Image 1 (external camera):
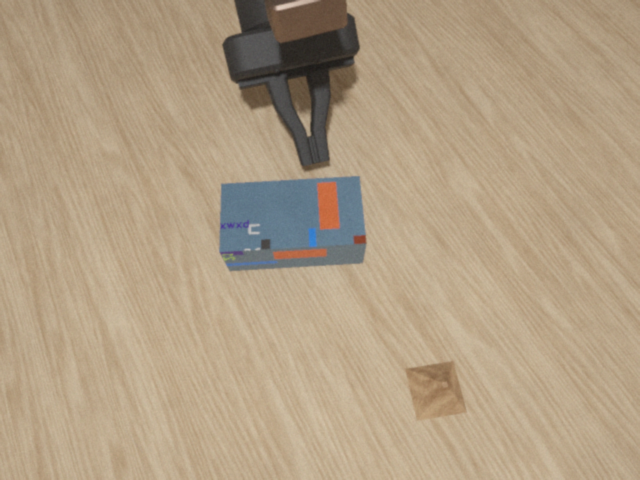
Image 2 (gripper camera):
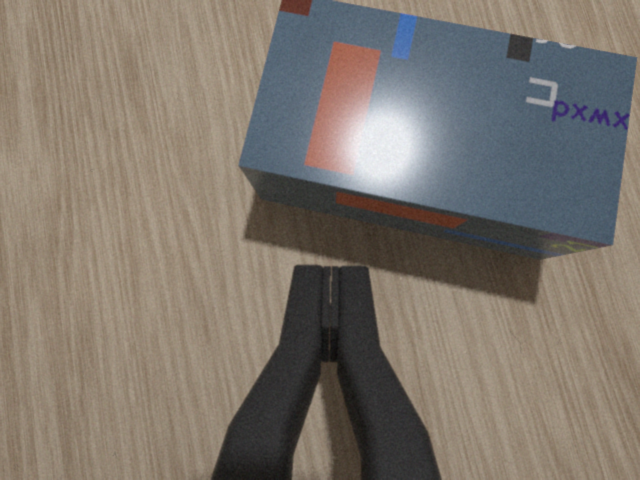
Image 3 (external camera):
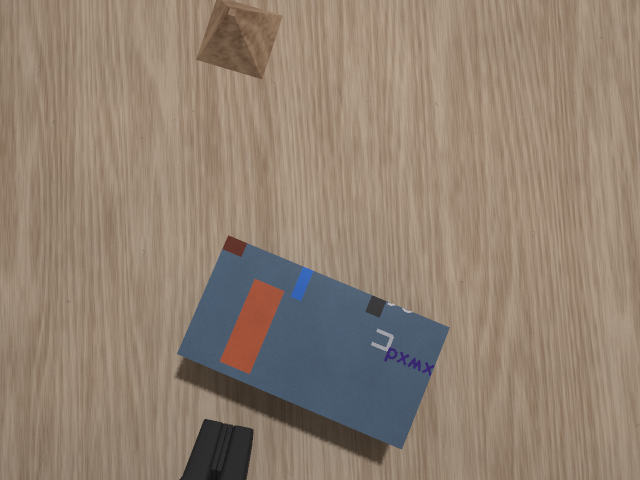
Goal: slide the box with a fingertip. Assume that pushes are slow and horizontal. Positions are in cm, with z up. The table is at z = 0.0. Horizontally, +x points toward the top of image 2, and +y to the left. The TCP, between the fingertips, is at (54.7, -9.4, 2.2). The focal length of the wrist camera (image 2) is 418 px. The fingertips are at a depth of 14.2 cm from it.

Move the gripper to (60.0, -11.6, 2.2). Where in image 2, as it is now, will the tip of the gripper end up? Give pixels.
(392, 136)

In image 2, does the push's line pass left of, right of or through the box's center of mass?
Left of it

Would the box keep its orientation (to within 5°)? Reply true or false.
false
